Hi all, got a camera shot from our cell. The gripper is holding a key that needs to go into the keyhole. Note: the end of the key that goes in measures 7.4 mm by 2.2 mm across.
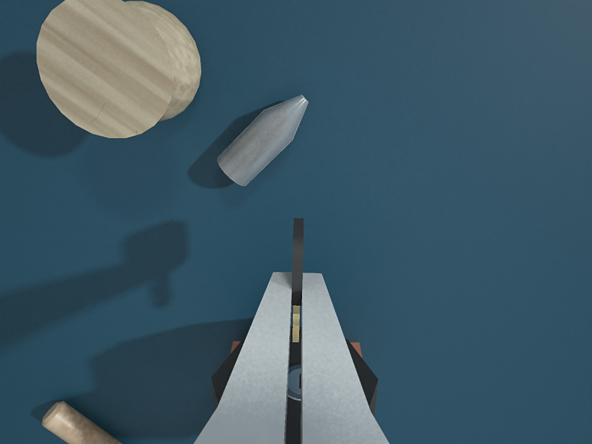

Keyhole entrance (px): [303, 380]
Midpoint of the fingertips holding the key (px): [297, 277]
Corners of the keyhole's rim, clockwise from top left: [299, 373], [306, 373], [306, 388], [299, 388]
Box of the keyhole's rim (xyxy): [299, 373, 306, 388]
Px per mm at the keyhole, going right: 2.6
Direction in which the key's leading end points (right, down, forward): [-0.02, 0.92, 0.38]
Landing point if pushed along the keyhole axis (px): [295, 391]
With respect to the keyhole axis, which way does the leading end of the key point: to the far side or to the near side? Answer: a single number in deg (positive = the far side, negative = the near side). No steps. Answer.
-1
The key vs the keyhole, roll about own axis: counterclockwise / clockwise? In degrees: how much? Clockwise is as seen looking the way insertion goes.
0 deg
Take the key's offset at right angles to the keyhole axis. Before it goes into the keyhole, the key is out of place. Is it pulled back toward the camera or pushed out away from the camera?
Pulled back
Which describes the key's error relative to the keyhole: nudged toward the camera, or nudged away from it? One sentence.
It's nudged toward the camera.
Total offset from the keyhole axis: 5.9 mm
